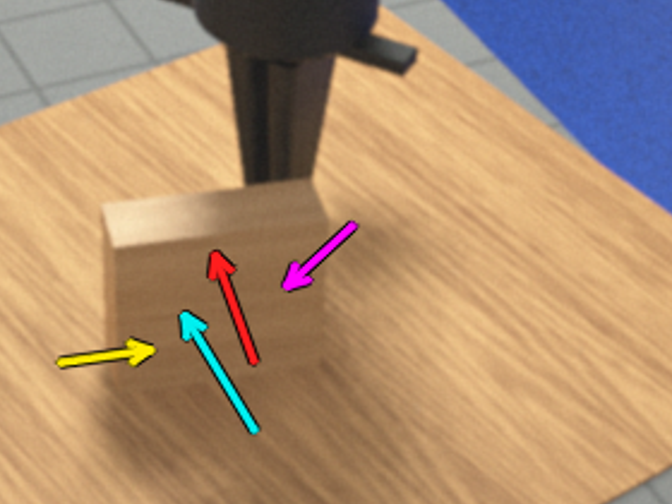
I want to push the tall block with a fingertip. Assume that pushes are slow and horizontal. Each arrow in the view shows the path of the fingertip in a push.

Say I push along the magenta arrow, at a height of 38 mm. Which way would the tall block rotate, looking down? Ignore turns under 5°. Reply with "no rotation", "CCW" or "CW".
CW
